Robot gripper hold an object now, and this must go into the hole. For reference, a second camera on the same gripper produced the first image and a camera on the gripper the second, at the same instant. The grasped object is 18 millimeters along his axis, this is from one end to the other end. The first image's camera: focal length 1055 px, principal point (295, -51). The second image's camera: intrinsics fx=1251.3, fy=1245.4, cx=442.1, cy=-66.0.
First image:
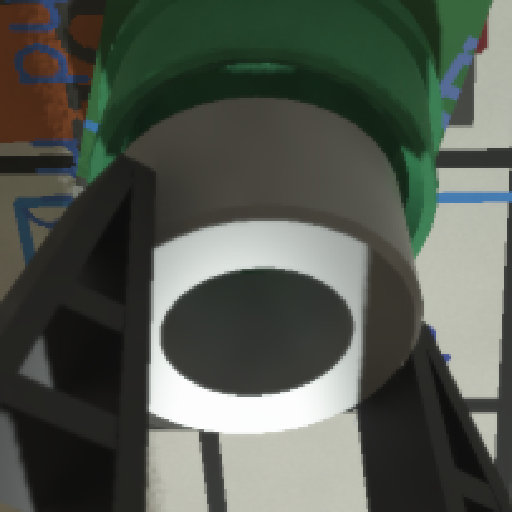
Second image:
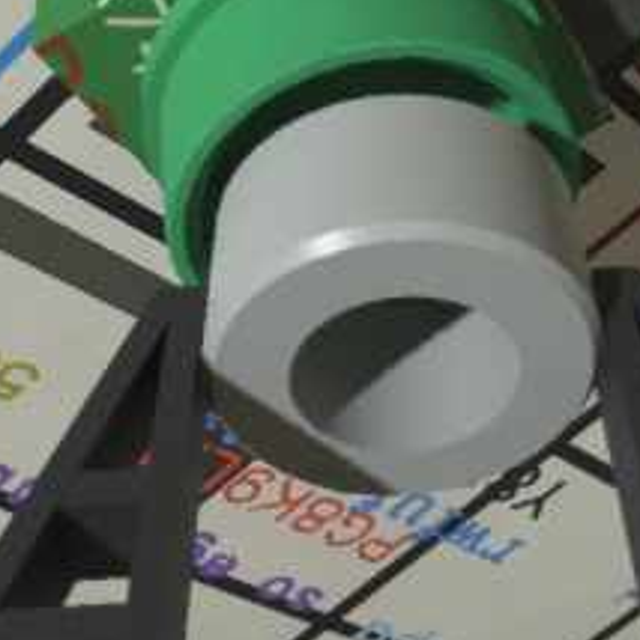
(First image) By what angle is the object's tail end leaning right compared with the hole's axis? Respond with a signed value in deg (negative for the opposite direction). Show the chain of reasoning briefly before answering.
Leading end at (251, 213)
10 mm back along its center line: (254, 277)
If it were straight, that would be at (244, 271)
The difference has a component of 10.5 px right
At about 8.72 px/mm, that's 10.5 / 8.72 = 1.2 mm
Its tail end leans asin(1.2 / 10) = 7° that way, so its leading end points left
Final answer: +7

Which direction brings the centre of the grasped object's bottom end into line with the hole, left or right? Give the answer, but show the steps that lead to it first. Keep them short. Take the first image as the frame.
Leading end at (251, 213), hole at (261, 195)
Gap along the axis ≈ 3.9 mm
Pushed straight in, it lands at (253, 193)
Its miss has a component of 8.5 px left
Scale that way ≈ 7.91 px/mm
Offset = 8.5 / 7.91 = 1.1 mm
Final answer: Right

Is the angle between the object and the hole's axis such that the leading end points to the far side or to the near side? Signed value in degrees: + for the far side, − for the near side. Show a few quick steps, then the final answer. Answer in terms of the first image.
If it were straight, the object would be seen about 40° from end-on
It's seen about 45° from end-on
Its tail end leans 45 - 40 = 5° to the far side, so its leading end points to the near side
Final answer: -5

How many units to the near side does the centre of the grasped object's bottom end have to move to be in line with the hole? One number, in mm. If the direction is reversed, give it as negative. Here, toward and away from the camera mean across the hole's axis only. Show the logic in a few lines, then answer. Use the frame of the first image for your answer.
The first image: leading end at (251, 213), hole at (261, 195)
The second image: leading end at (396, 234), hole at (380, 213)
Let g be the gap along the axis, d the offset away from the first image's camera, and s the offset to the right in the first image
s ≈ -1.1 mm
In the first image it looks 2.3 mm out along the axis: 0.63 g + 0.78 d = 2.3
In the second image it looks 2.5 mm out along the axis: 0.7 g - 0.64 d + 0.3 s = 2.5
Solving: g = 3.9 mm, d = -0.2 mm
Final answer: -0.2

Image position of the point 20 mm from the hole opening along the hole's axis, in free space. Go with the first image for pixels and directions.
(249, 313)

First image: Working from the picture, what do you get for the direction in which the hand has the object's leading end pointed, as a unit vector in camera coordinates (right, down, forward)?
[-0.07, -0.52, 0.85]

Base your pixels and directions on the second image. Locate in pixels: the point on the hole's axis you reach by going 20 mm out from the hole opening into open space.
(419, 363)

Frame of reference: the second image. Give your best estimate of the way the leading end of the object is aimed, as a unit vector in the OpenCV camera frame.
[-0.07, -0.52, 0.85]

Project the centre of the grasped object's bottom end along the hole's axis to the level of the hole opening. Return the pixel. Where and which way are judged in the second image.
(390, 208)
